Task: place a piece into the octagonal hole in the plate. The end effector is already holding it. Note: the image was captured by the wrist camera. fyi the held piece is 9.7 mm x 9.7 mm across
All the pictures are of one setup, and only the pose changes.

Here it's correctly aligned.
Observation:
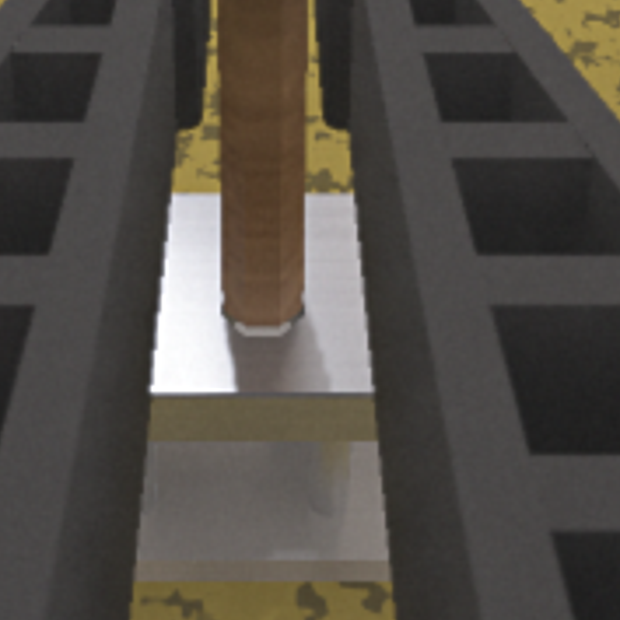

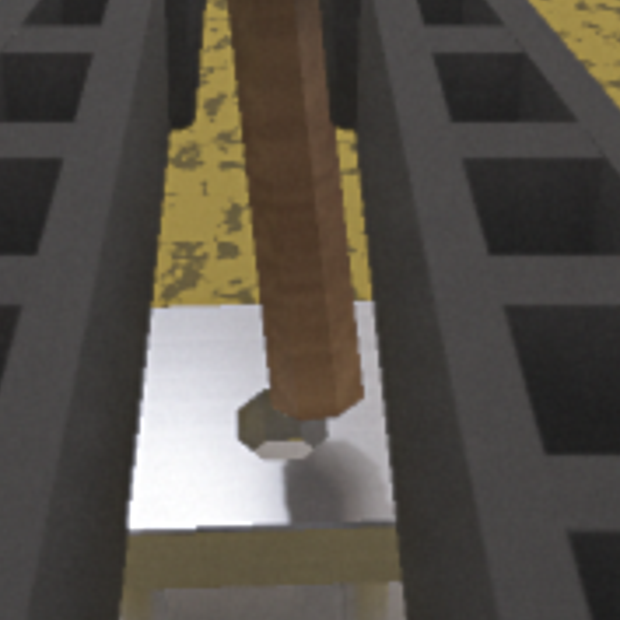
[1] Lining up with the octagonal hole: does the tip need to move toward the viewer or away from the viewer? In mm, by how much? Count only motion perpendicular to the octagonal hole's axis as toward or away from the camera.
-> Away, 3 mm
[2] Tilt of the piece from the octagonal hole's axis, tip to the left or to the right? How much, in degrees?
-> Right, 4°
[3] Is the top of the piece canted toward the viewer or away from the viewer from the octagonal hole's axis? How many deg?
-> Away, 11°
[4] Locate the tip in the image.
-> (317, 394)
